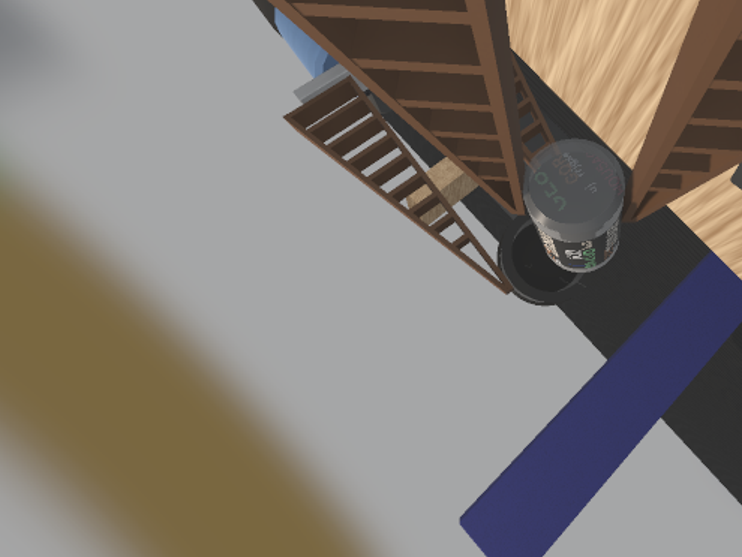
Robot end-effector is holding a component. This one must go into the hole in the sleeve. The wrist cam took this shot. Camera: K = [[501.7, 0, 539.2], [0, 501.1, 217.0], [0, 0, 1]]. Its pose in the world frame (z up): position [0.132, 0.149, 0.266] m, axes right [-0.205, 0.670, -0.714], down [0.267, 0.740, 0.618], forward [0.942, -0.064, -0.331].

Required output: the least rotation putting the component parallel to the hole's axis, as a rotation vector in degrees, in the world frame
[-2, -3, -14]
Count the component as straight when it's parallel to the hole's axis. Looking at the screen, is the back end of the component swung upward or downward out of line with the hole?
upward
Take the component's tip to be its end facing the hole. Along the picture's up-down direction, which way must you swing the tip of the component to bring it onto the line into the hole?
Upward
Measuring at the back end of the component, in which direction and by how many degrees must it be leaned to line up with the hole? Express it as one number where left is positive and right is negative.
-12°
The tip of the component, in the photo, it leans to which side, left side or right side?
right
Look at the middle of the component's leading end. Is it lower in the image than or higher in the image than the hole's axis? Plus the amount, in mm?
3 mm higher
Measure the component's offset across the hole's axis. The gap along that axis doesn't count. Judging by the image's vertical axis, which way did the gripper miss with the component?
Up
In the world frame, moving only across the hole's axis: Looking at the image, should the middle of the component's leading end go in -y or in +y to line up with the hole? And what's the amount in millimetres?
3 mm -y
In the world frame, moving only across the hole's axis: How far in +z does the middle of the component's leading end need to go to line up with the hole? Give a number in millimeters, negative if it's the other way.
7
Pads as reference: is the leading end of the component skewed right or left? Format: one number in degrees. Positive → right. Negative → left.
6
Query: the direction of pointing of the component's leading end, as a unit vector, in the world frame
[0.95, 0.25, -0.21]
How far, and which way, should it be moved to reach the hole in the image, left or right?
7 mm left
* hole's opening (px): (551,252)
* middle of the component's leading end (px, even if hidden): (580,236)
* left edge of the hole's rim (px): (511,251)
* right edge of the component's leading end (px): (613,235)
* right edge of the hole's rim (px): (589,252)
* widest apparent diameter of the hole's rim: 79 px
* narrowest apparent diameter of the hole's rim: 77 px
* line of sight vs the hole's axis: 9°
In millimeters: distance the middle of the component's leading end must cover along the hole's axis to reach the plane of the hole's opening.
Can't tell exactly when looking along the axis: probably 21 to 43 mm. A side view would settle it.
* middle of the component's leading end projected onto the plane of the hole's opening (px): (568,246)
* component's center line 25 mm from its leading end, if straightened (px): (595,225)
